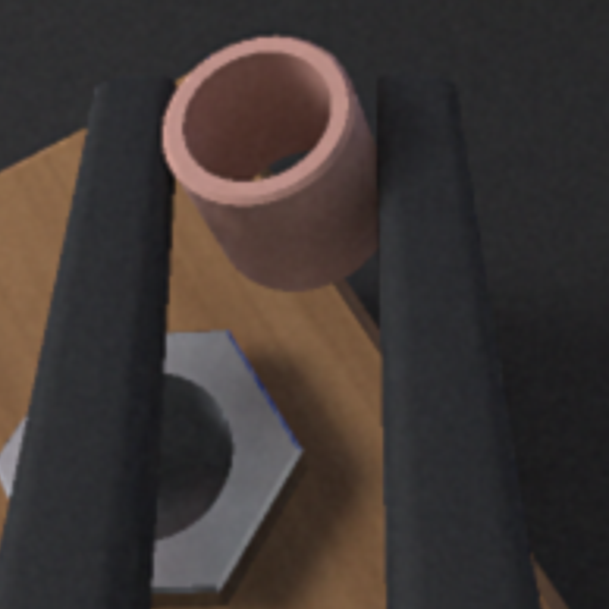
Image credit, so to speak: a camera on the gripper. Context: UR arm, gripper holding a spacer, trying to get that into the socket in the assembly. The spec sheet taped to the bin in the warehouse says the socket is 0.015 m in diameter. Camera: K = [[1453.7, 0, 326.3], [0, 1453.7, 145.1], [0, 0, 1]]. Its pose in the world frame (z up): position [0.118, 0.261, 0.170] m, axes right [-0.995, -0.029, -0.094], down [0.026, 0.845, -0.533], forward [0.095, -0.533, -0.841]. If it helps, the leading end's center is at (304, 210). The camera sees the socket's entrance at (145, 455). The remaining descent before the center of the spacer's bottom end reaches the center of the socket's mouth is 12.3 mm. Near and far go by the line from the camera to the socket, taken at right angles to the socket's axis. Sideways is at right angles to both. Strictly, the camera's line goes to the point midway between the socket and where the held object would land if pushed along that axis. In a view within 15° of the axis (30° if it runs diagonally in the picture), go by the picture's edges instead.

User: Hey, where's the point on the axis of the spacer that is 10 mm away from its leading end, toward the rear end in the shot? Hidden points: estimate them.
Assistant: (272, 147)

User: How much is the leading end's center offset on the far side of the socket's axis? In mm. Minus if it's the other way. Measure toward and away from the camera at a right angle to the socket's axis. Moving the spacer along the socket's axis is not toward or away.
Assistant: 9.8

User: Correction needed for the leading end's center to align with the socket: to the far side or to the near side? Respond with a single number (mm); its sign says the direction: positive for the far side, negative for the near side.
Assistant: -9.8

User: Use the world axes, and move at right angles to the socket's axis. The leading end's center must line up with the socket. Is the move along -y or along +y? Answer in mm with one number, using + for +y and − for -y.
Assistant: 16.3

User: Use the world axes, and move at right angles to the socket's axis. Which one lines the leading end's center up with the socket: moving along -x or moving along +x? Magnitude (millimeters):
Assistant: +x, 14.2 mm

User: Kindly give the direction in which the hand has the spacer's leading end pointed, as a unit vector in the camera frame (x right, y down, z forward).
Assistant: [0.23, 0.52, 0.82]

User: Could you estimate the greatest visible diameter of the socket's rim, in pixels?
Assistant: 183 px

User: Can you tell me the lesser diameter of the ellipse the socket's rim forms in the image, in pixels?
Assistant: 163 px

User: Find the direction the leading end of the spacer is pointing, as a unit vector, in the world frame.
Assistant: [-0.14, -0.01, -0.99]

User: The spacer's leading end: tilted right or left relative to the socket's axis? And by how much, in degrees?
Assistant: Right, 7°

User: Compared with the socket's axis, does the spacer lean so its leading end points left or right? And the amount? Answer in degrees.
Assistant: Right, 7°

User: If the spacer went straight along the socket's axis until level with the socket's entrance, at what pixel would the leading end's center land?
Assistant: (319, 279)

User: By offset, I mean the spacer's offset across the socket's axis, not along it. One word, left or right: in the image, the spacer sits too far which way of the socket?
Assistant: right

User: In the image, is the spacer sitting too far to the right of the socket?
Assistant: Yes

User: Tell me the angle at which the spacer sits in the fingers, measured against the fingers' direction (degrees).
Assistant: 90°

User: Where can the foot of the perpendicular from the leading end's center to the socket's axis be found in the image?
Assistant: (113, 398)

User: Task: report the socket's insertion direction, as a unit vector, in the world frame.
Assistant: [0.00, 0.00, -1.00]

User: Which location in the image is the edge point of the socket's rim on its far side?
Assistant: (121, 378)

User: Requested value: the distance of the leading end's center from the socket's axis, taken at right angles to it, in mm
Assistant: 21.6 mm
